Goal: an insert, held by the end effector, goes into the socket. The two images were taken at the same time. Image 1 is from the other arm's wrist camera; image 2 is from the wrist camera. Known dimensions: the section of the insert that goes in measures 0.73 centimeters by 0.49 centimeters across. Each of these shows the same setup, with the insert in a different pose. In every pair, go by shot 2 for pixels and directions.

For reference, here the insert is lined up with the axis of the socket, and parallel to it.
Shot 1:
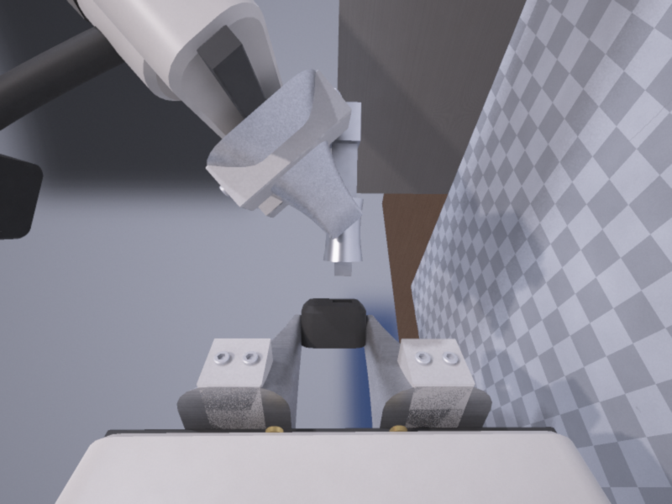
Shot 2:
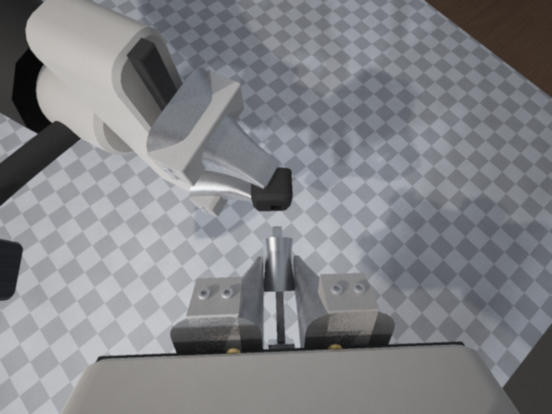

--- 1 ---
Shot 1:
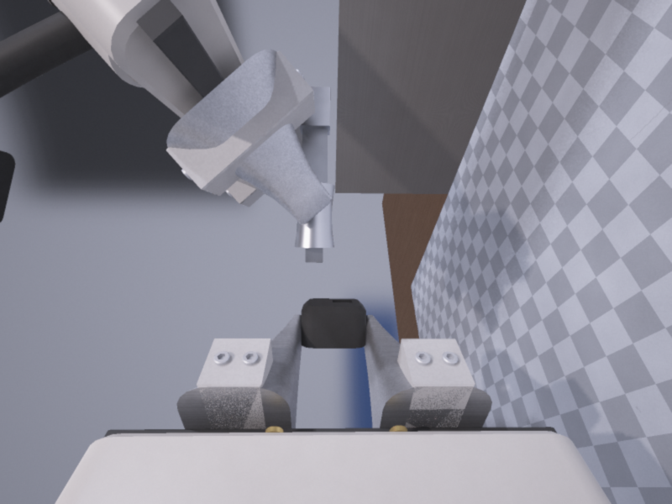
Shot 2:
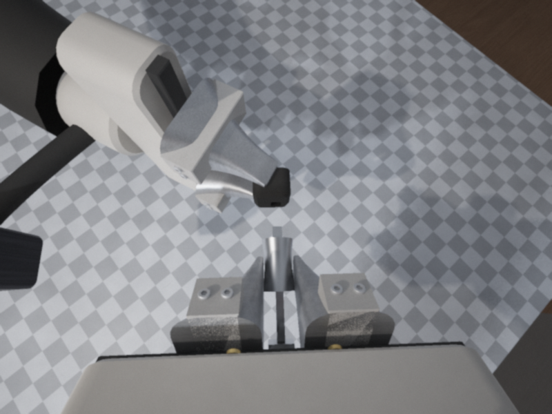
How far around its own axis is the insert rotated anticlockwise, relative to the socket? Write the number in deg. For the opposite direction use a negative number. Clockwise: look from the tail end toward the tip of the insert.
0
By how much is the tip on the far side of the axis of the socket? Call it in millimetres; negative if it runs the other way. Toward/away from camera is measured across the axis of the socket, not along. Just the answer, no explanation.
-12.1
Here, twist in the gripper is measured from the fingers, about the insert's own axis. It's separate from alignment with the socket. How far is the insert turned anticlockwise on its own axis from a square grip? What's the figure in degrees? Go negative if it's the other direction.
0

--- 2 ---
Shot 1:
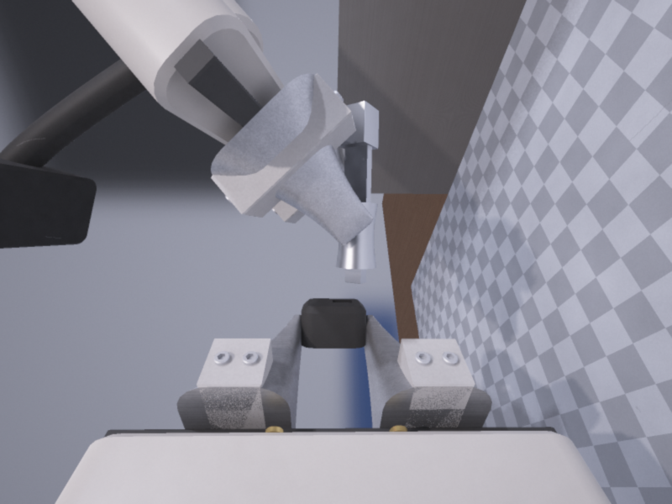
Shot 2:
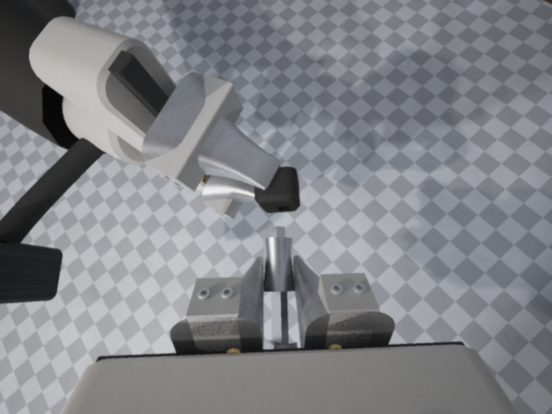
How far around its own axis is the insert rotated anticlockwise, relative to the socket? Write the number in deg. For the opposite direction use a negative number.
-35
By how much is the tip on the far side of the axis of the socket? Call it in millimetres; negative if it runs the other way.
+5.7
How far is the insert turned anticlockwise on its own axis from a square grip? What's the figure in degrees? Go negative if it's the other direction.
-25

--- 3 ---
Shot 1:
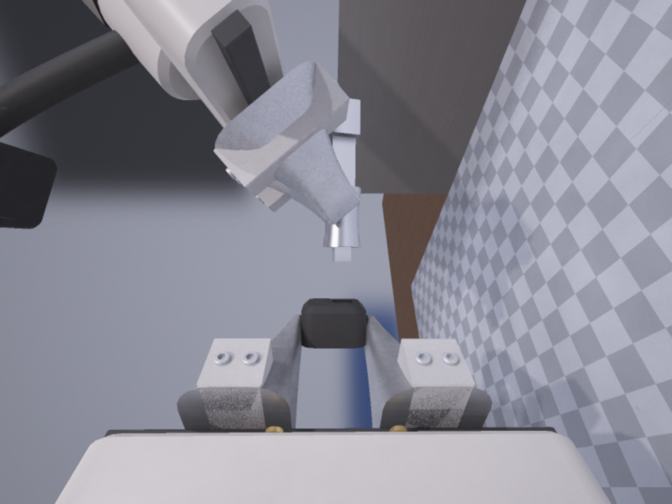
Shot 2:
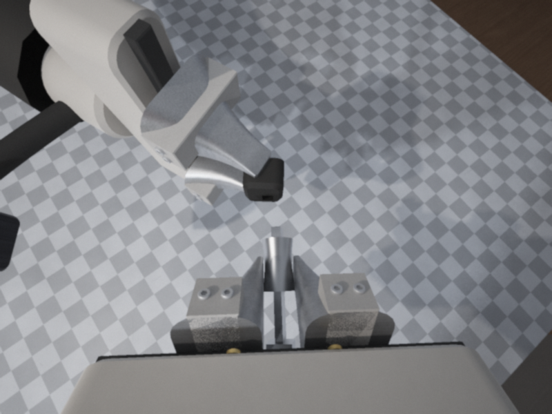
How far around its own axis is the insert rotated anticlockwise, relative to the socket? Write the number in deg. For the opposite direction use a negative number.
+12
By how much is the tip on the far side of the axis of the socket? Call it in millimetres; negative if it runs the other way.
-0.3
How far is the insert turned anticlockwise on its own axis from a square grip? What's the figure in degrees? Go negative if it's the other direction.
+12

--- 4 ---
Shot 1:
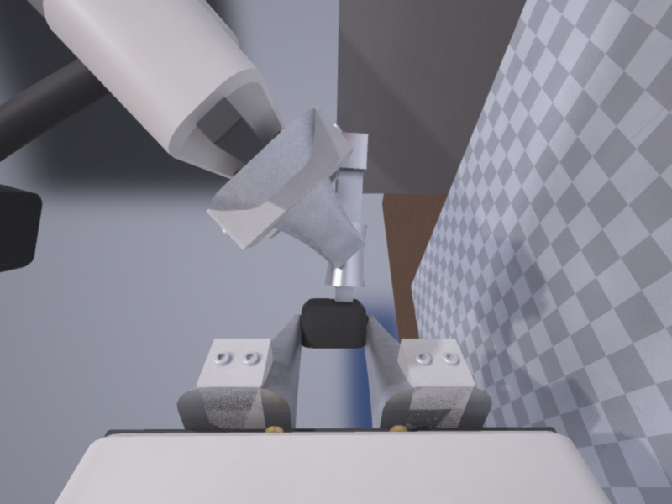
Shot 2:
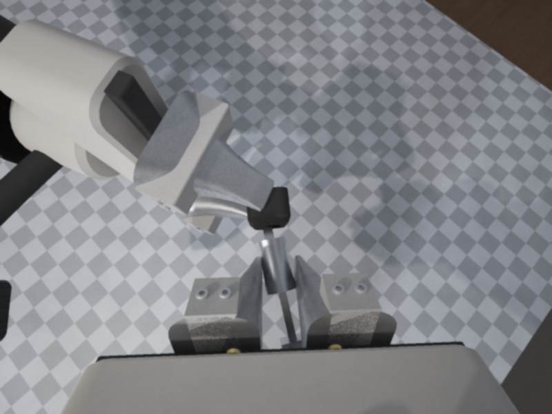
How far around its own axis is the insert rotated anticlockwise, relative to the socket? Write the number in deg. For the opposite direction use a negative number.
0
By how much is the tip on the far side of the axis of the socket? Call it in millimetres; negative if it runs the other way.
+0.3
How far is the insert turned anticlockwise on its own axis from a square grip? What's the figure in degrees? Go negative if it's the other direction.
0
